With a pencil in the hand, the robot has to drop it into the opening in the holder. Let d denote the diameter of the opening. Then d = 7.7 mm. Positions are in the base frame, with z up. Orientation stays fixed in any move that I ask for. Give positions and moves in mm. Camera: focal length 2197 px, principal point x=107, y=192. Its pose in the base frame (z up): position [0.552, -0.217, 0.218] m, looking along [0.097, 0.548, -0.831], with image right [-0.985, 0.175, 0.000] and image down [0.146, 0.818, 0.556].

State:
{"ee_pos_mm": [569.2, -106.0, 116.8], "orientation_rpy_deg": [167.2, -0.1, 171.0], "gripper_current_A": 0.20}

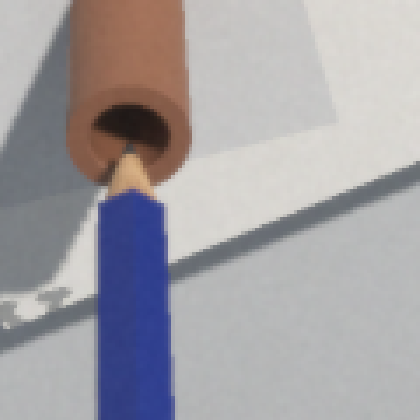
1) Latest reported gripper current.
0.20 A
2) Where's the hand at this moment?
[569.2, -106.0, 116.8]
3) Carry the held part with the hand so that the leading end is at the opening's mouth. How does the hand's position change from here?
[0.0, 0.1, -1.3]
